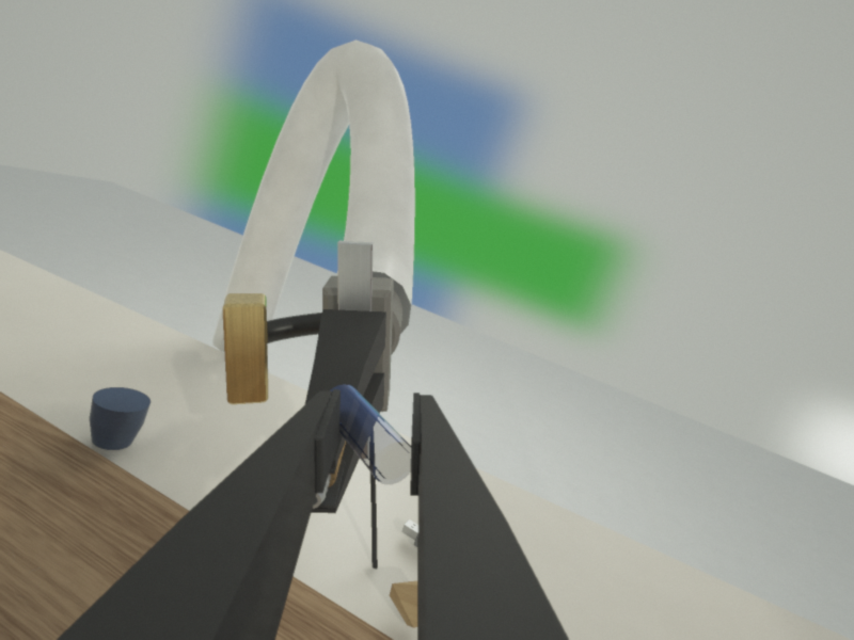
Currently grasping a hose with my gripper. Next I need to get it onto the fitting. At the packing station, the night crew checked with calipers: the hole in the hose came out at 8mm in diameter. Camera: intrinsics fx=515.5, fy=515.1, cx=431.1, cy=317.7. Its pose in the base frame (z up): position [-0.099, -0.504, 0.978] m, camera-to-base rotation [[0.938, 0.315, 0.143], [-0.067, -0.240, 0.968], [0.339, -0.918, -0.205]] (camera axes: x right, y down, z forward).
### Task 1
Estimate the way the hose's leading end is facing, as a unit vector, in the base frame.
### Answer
[-0.43, 0.90, -0.10]

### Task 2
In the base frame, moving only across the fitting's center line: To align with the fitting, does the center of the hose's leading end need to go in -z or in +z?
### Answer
-z

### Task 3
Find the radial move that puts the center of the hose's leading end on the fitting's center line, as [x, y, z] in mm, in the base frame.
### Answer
[1.3, 1.5, -36.4]

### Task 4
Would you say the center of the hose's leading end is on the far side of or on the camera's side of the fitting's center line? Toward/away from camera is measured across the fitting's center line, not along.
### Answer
Camera's side

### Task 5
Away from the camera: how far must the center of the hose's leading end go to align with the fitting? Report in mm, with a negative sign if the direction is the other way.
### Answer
36.5

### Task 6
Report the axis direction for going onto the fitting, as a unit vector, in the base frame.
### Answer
[0.03, 1.00, 0.04]

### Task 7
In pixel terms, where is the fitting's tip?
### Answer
(311,500)

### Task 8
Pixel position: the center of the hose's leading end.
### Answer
(340,402)

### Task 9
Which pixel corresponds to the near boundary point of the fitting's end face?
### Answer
(314,492)

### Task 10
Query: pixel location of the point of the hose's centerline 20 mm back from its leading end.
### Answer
(369,434)

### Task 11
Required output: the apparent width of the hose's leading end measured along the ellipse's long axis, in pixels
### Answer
39

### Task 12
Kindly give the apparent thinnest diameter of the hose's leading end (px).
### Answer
32

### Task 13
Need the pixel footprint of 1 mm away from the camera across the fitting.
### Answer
2.8

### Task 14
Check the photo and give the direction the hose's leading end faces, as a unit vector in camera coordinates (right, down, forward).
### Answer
[-0.49, -0.26, 0.83]

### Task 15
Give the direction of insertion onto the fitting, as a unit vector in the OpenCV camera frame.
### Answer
[-0.03, -0.27, 0.96]

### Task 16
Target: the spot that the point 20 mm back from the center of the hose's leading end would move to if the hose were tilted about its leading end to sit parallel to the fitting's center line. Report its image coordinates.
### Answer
(329,437)

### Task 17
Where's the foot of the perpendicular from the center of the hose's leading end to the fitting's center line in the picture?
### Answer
(308,509)

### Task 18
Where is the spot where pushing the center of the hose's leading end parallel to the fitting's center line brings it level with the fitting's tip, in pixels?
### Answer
(343,395)
